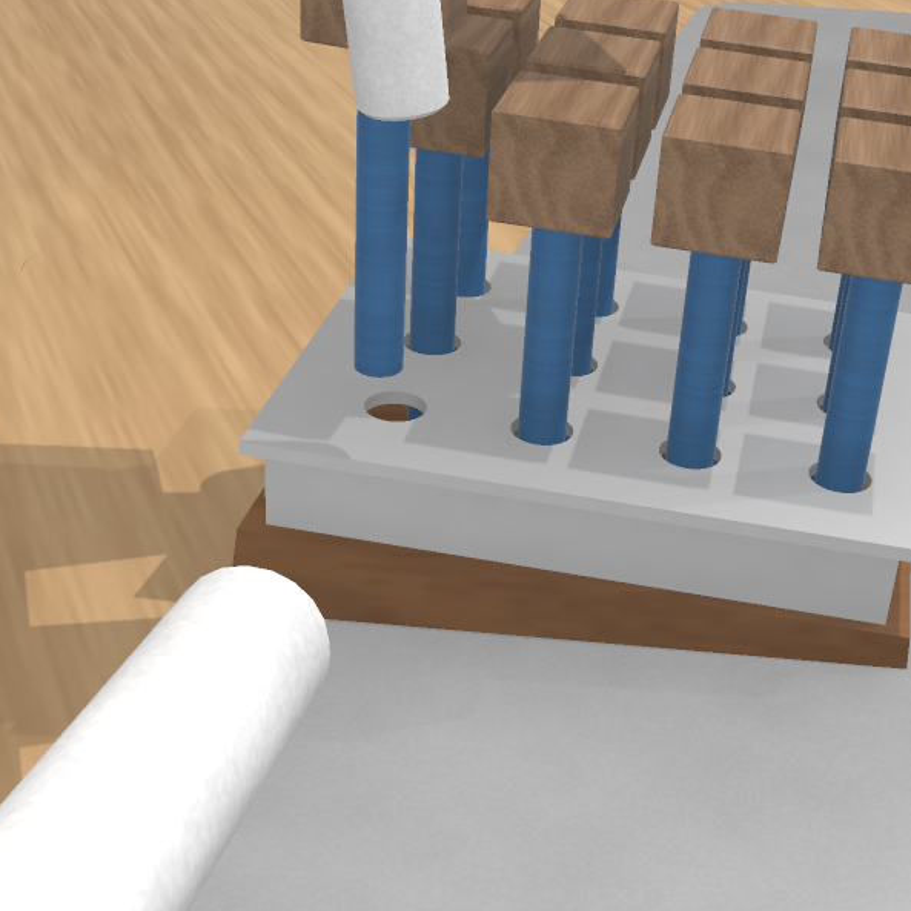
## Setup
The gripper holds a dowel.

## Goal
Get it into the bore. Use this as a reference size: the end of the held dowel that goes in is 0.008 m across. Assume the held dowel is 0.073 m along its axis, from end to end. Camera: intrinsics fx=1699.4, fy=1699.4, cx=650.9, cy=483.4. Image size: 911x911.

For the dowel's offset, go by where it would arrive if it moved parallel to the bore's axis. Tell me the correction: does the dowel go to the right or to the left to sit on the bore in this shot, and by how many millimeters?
To the right, 2.9 millimeters
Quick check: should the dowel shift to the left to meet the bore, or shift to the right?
It should shift to the right.
